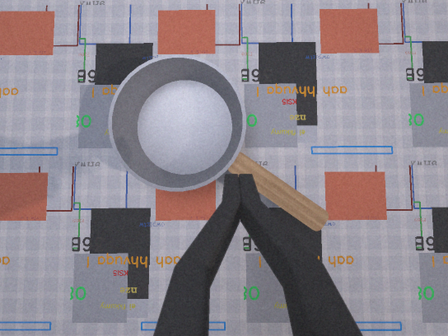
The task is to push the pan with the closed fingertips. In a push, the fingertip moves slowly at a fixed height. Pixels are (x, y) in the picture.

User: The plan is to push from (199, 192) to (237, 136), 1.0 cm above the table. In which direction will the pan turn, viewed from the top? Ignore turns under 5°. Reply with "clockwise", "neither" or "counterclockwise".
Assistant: counterclockwise
